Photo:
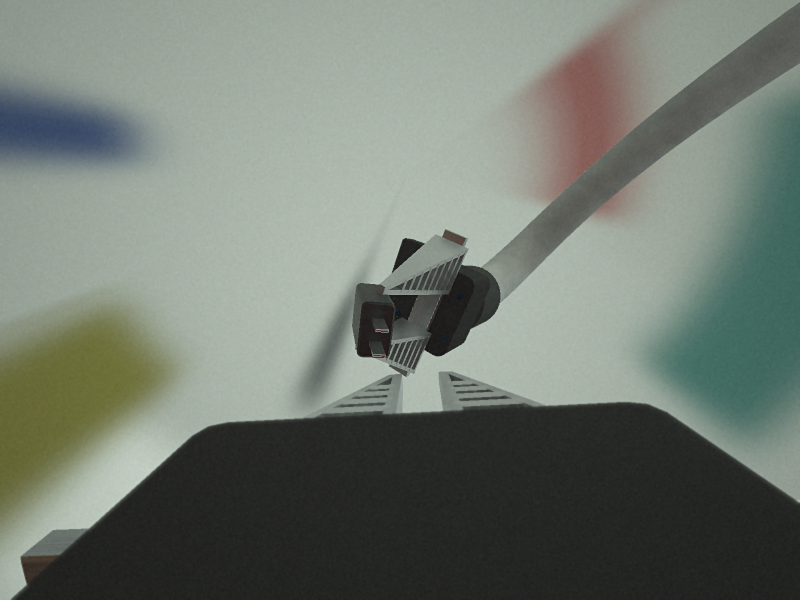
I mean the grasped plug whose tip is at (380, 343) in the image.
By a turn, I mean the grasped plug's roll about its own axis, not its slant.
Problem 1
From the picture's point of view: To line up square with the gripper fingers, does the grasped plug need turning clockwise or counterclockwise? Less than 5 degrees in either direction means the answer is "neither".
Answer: clockwise
